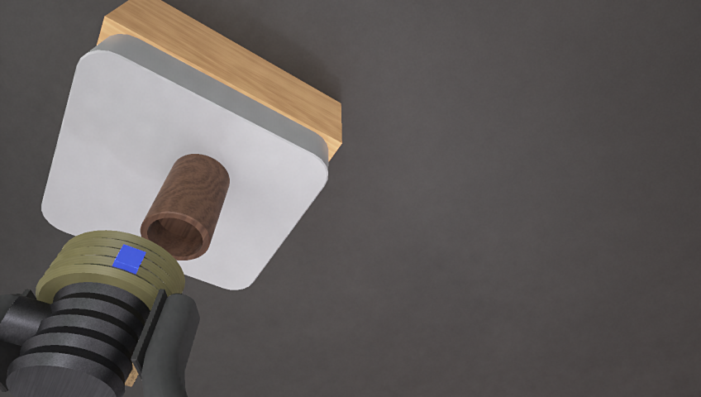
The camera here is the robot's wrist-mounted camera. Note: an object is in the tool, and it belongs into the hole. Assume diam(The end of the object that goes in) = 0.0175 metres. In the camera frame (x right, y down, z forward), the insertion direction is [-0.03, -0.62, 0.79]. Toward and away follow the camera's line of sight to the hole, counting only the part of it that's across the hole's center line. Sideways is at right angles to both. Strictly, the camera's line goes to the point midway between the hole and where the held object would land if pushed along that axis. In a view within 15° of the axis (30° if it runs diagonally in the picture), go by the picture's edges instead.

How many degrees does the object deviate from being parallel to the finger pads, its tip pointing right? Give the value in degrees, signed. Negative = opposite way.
0
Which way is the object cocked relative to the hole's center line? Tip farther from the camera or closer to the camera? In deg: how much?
0°
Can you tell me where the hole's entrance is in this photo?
(175, 238)
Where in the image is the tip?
(136, 250)
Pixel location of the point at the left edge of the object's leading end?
(116, 243)
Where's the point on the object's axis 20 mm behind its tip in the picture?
(110, 299)
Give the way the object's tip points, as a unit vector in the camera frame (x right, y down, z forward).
[-0.03, -0.62, 0.79]
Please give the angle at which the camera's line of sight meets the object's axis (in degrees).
50
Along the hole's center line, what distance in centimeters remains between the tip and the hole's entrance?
0.6 cm
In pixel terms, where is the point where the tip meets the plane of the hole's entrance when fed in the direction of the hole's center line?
(142, 238)
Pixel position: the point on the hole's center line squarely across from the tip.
(170, 249)
